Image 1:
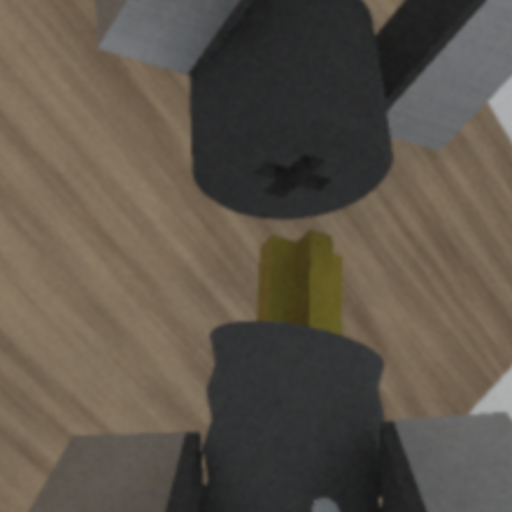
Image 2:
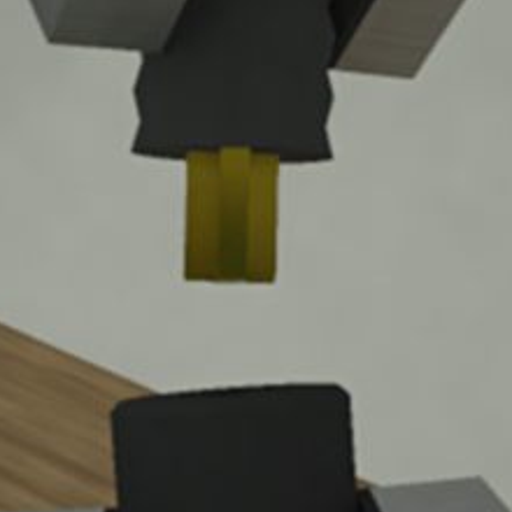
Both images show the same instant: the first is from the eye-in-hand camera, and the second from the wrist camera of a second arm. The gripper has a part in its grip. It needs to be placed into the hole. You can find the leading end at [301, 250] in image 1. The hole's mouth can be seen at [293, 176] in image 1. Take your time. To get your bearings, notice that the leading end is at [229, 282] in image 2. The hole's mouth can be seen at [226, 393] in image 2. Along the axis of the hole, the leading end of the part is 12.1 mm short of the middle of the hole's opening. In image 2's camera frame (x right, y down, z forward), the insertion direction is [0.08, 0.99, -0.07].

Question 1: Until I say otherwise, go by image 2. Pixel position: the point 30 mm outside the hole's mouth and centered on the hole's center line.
[205, 125]
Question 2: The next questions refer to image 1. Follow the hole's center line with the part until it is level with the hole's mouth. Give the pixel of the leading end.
[293, 167]
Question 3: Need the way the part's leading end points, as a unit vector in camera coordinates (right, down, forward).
[0.05, -0.81, 0.58]
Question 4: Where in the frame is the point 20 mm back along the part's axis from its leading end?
[298, 398]
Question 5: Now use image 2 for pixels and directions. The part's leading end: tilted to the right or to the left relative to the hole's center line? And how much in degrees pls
6° left
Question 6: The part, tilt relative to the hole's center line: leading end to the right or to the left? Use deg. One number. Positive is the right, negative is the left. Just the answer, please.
-6
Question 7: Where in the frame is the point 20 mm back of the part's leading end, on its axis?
[233, 101]
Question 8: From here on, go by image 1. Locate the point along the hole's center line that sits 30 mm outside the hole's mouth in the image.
[311, 391]
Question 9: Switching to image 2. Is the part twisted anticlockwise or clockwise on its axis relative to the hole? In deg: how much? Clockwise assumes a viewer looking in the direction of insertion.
3° anticlockwise
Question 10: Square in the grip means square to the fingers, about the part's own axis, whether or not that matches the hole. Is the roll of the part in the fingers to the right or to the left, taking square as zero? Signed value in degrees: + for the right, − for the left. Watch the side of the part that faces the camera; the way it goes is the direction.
-30
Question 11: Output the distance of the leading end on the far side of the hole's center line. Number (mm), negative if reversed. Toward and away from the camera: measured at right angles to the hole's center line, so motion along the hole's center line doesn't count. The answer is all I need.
-2.1
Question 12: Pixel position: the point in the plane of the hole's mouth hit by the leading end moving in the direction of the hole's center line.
[237, 393]
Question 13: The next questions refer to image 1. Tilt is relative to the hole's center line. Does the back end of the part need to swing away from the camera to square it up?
Yes
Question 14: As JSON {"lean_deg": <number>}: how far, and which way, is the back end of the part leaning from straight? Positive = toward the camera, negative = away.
{"lean_deg": 3}
